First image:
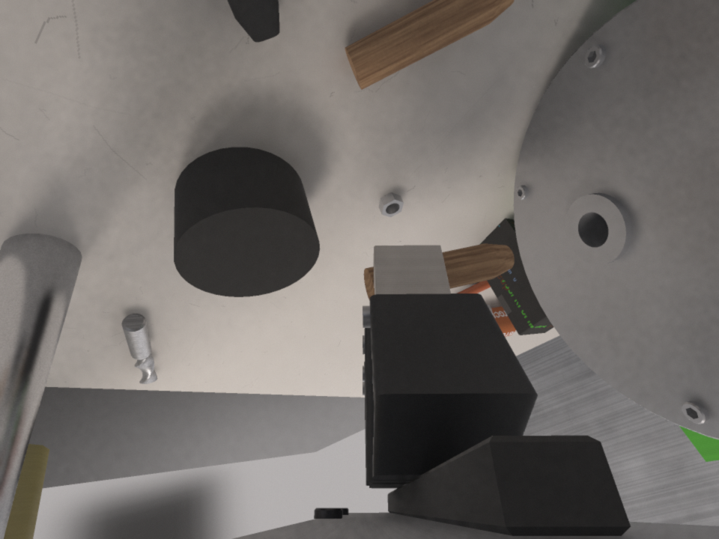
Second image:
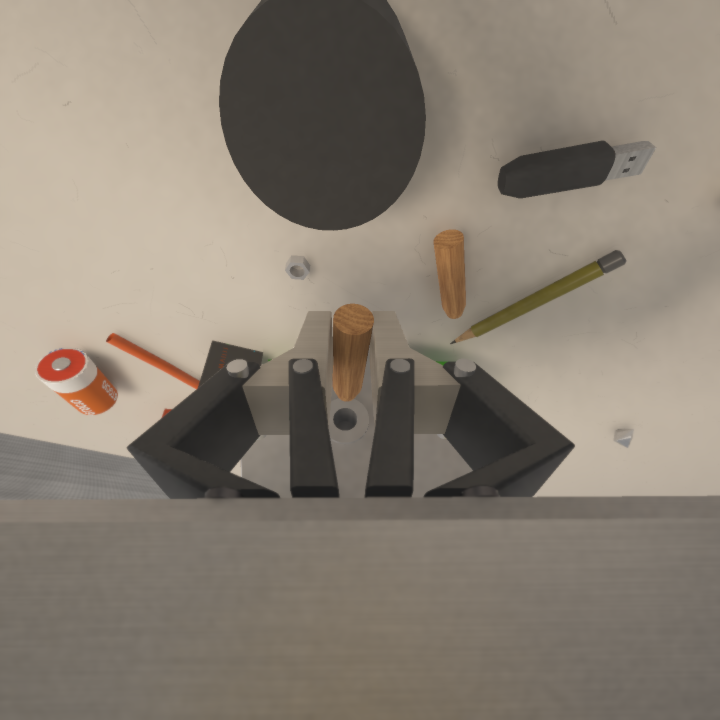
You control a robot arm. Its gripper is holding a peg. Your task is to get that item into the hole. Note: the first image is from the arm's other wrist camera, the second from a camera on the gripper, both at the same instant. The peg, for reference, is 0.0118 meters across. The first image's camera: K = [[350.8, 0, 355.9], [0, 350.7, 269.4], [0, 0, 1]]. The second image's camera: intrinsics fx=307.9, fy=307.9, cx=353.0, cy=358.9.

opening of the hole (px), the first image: x=592, y=230
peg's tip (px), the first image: x=506, y=257
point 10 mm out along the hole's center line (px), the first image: x=567, y=235
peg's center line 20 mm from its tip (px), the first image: x=450, y=269
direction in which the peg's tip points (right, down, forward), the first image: [0.96, -0.20, 0.19]
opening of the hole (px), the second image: x=345, y=419
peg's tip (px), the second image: x=346, y=392
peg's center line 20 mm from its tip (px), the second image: x=349, y=367
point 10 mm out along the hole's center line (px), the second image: x=345, y=411
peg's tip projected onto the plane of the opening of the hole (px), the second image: x=345, y=424
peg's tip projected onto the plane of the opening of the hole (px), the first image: x=598, y=235
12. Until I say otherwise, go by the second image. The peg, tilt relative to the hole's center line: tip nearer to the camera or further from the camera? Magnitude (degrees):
0°
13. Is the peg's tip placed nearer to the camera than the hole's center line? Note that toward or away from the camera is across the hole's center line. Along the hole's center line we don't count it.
yes
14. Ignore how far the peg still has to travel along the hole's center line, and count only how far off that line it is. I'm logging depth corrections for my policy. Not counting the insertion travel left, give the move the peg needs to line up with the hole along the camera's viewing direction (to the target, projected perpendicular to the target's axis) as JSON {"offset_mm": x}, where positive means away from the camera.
{"offset_mm": 2.8}
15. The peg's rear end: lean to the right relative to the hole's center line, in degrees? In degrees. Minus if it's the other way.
2
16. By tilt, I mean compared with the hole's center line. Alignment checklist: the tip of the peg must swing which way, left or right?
right
